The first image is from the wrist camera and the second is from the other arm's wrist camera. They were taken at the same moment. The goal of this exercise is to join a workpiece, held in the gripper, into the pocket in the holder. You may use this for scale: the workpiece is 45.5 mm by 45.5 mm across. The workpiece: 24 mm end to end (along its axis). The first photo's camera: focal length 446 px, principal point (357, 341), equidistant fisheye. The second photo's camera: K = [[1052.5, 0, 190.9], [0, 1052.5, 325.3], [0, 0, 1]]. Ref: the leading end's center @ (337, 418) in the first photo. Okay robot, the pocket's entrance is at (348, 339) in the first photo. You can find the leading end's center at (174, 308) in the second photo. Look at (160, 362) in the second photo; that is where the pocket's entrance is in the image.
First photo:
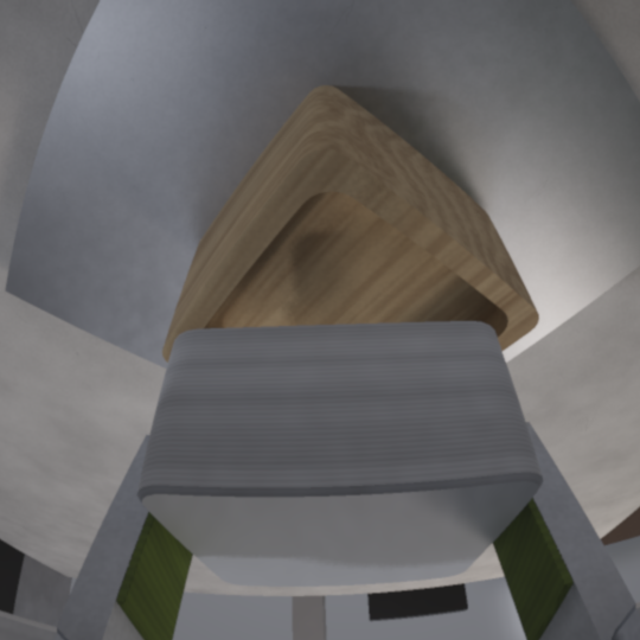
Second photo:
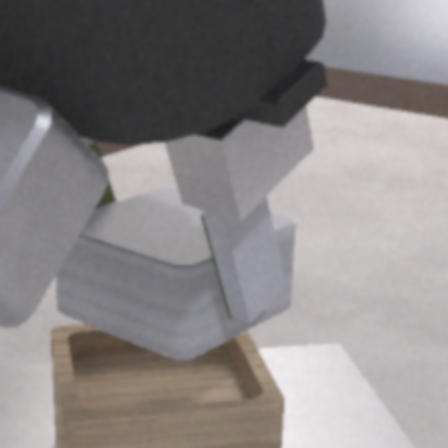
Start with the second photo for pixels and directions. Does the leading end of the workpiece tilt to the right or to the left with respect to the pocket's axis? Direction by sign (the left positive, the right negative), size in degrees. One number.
0
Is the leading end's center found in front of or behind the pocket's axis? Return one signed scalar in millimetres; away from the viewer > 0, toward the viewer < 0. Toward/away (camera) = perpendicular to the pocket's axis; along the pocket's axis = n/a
0.4
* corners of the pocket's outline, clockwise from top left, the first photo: (324, 178), (518, 322), (361, 431), (183, 356)
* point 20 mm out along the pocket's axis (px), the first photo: (353, 432)
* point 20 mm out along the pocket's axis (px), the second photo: (160, 292)
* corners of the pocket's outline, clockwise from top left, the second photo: (66, 331), (227, 321), (267, 397), (80, 412)
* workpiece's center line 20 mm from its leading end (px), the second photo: (175, 235)
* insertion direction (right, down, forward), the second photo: [-0.02, 0.91, 0.42]
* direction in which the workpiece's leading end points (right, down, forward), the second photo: [-0.02, 0.91, 0.42]
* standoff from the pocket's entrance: 15.4 mm
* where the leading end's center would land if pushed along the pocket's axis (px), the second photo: (174, 362)
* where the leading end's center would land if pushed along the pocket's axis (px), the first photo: (335, 349)
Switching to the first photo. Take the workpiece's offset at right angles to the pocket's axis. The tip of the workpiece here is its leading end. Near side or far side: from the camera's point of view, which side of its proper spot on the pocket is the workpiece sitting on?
Far side
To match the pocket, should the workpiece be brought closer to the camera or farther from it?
Closer
